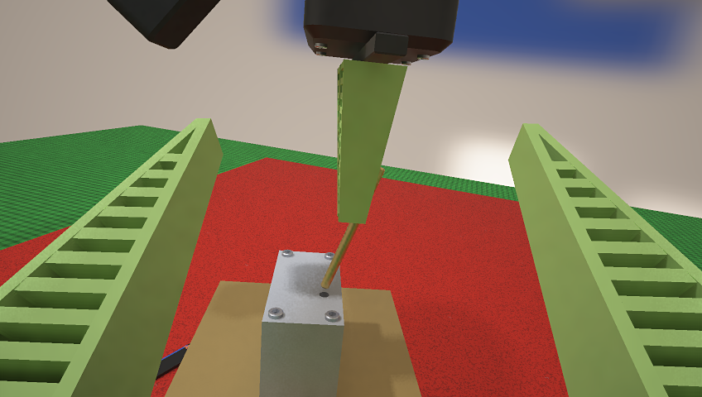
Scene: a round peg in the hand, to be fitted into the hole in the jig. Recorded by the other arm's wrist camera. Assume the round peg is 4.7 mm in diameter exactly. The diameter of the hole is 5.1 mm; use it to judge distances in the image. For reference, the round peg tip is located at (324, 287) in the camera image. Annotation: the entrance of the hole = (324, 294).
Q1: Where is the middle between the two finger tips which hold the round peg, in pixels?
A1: (351, 219)
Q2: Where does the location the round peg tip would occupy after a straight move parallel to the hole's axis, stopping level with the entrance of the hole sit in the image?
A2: (323, 292)
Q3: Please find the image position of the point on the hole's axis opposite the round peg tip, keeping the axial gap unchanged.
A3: (324, 289)
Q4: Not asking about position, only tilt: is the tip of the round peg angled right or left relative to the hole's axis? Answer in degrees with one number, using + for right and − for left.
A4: -19
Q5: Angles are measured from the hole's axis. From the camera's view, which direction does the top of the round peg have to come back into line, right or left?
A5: Left
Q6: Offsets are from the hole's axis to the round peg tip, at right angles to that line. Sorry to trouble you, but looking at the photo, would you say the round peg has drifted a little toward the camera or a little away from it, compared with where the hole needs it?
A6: away
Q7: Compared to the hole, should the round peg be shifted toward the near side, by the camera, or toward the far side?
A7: Toward the near side, 2 mm.
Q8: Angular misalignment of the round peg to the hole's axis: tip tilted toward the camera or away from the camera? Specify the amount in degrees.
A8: toward, 6 deg
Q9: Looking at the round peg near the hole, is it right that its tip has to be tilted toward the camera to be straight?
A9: No
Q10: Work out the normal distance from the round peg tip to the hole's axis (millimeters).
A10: 2 mm
